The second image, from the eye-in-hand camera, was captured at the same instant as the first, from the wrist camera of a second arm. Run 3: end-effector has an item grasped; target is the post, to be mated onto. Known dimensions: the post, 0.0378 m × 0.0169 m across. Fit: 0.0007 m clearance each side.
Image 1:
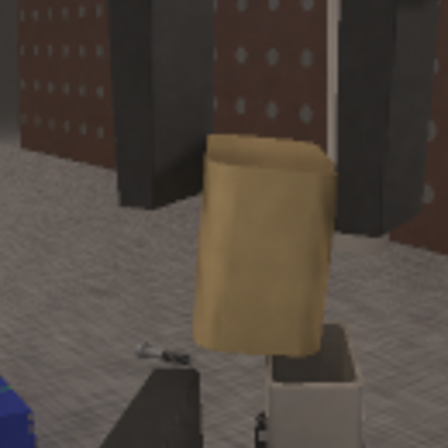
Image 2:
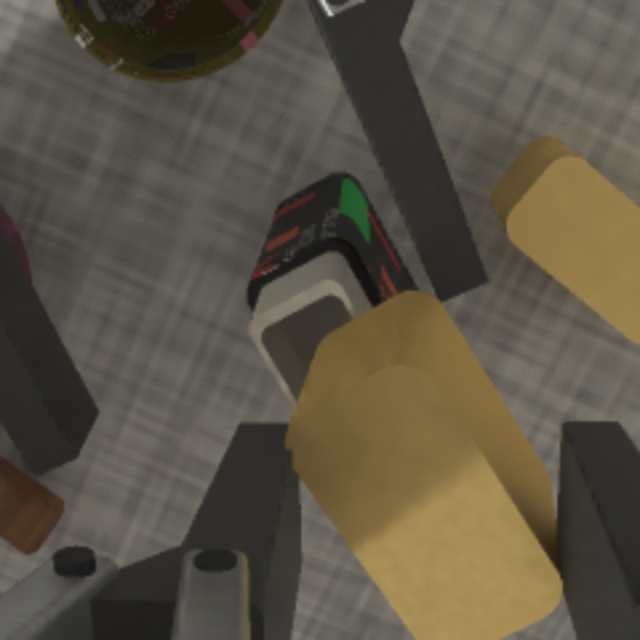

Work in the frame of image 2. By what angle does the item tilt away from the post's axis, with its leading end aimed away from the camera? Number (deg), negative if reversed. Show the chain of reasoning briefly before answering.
Leading end at [435, 424]
30 mm back along its center line: [428, 510]
If it were straight, that would be at [447, 501]
The difference has a component of 8.2 px farther from the camera
At about 6.5 px/mm, that's 8.2 / 6.5 = 1.3 mm
Its back end leans asin(1.3 / 30) = 2° that way, so its leading end points closer to the camera
Final answer: -2
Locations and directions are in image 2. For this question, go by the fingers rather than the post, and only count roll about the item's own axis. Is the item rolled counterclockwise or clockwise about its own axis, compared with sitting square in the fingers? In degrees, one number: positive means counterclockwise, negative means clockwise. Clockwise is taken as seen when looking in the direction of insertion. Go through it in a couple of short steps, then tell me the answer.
Across its leading end, its midline runs from [375, 456] to [497, 390]
Square in the fingers, that would run from [364, 422] to [506, 426]
So it's rolled about 32° counterclockwise
Final answer: 32
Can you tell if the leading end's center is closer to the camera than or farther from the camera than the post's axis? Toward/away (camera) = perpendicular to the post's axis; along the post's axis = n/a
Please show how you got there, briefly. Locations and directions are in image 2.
Image 2: leading end at [435, 424], post at [345, 397]
Image 1: leading end at [251, 317], post at [310, 351]
Let g be the gap along the axis, d the offset away from image 2's camera, and s the offset to the right in image 2
s ≈ 14.3 mm
In image 2 it looks 3.7 mm out along the axis: 0.34 g + 0.94 d - 0.1 s = 3.7
In image 1 it looks 6.6 mm out along the axis: 0.94 g + 0.31 d + 0.13 s = 6.6
Solving: g = 3.7 mm, d = 4.1 mm
Final answer: Farther
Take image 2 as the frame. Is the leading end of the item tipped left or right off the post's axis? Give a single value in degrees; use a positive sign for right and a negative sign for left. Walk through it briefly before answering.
Leading end at [435, 424]
30 mm back along its center line: [428, 510]
If it were straight, that would be at [447, 501]
The difference has a component of 19.5 px left
At about 7.19 px/mm, that's 19.5 / 7.19 = 2.7 mm
Its back end leans asin(2.7 / 30) = 5° that way, so its leading end points right
Final answer: 5
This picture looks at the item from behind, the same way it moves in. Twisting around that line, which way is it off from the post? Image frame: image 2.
Counterclockwise.
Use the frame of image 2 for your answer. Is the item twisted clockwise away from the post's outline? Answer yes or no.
No
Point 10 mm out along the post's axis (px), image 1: [311, 300]
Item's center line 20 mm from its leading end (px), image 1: [261, 218]
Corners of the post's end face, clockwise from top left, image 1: [265, 321], [346, 320], [365, 387], [266, 388]
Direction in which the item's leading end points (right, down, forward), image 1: [-0.12, 0.95, 0.28]
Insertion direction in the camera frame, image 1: [-0.02, 0.96, 0.29]
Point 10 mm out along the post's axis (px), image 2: [344, 419]
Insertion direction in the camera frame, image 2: [-0.01, -0.30, 0.95]
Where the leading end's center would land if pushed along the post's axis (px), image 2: [434, 416]
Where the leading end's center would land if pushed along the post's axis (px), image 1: [252, 334]
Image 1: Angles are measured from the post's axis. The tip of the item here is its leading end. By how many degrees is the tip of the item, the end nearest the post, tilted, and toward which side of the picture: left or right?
6° to the left
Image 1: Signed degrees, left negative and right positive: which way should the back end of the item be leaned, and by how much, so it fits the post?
-6°
